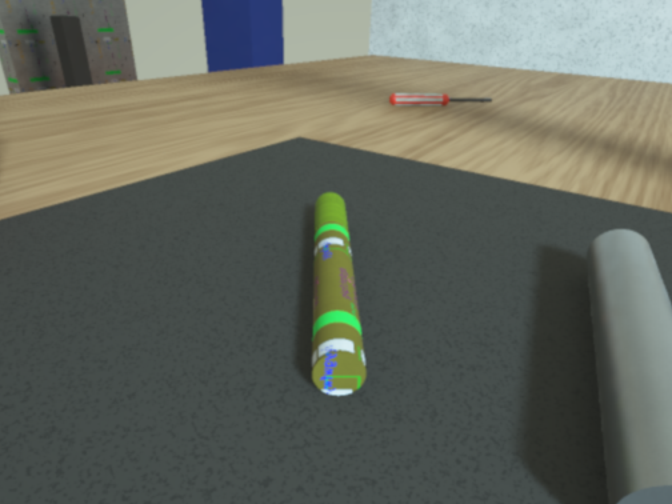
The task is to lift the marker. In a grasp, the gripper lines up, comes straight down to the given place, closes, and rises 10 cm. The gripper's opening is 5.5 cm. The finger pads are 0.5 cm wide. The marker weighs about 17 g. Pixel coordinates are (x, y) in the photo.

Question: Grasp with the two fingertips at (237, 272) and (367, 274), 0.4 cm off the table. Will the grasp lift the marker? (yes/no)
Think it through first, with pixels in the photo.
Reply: Way in: clear.
The fingers overlap it by 1.2 cm from their tips.
Width at the pads: 1.5 cm
Once gripped, the pads press on it head-on.
Weight: about 17 g
Center of mass: (333, 265), 0.1 cm horizontally from the middle of where it's gripped
The pads can hold that.
Answer: yes
